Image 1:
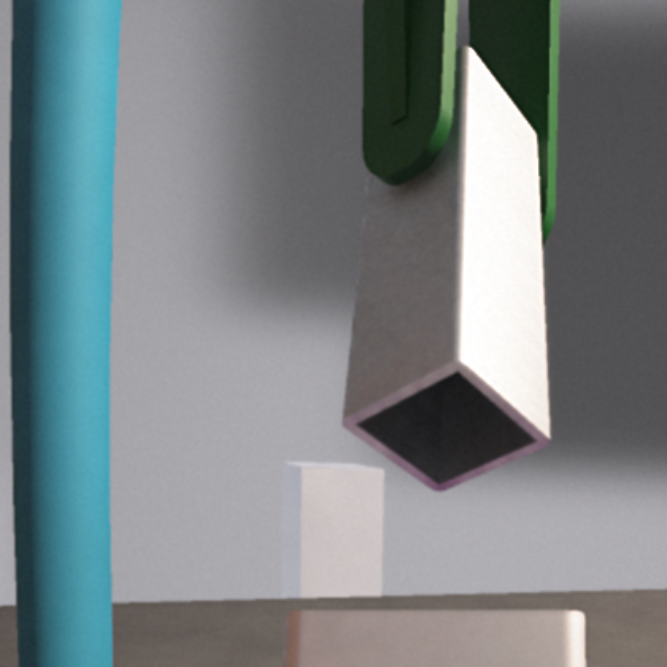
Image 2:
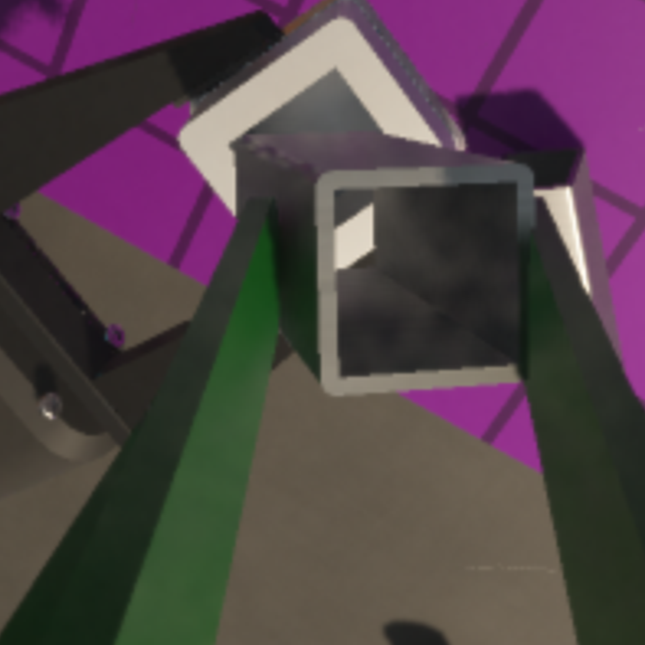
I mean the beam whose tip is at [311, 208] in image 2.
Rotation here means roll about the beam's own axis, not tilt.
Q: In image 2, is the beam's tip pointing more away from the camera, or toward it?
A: Away
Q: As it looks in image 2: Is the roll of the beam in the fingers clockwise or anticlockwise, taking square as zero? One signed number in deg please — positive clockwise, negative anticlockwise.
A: -1
